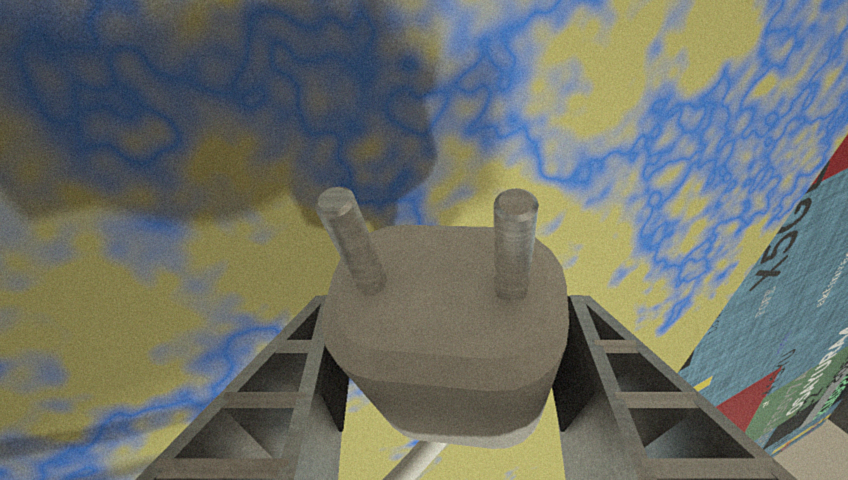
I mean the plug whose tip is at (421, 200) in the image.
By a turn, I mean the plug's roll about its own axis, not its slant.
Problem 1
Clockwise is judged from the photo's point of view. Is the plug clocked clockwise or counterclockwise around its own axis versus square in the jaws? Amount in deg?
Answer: Clockwise, 8 deg
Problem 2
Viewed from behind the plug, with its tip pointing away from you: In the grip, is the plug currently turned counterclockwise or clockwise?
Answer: Counterclockwise
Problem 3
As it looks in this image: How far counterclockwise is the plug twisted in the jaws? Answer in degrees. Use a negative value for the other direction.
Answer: -8
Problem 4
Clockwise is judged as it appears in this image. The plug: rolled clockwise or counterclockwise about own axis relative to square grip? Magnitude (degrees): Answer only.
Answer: Clockwise, 8 deg
